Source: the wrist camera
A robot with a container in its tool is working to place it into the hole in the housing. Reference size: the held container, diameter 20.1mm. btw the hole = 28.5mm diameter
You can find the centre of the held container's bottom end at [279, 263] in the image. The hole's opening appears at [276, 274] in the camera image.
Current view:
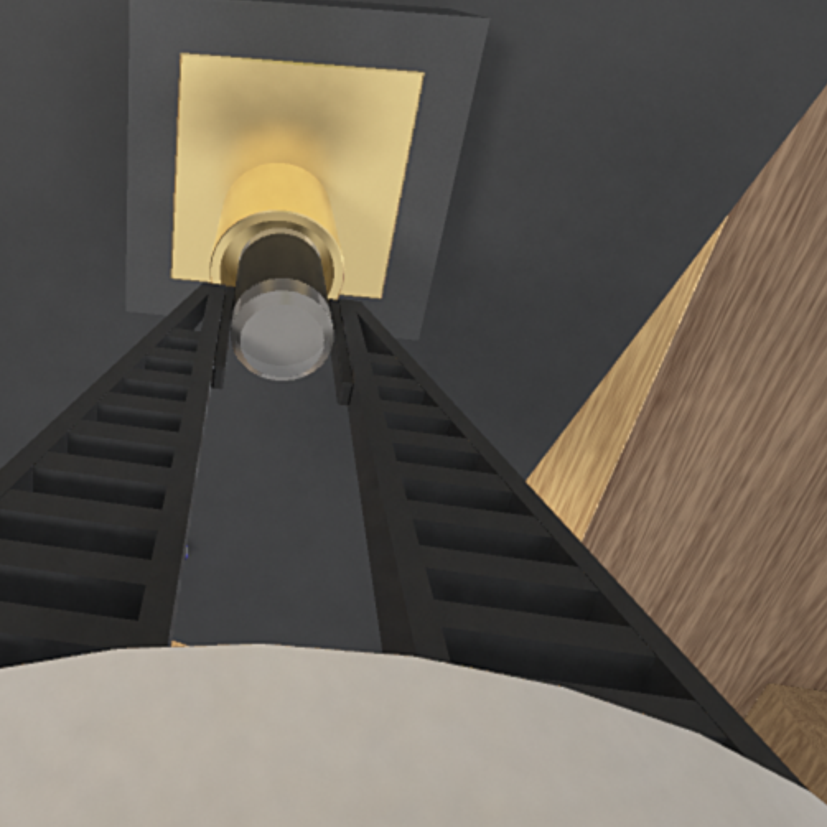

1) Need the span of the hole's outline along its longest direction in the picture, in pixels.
115 px
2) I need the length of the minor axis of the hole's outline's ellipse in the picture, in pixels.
103 px
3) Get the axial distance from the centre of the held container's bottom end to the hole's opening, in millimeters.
2.2 mm
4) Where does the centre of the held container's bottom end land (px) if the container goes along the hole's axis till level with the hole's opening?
[279, 259]
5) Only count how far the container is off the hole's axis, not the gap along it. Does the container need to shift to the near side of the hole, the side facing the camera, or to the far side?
far
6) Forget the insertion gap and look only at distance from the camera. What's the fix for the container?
Move it away from the camera.
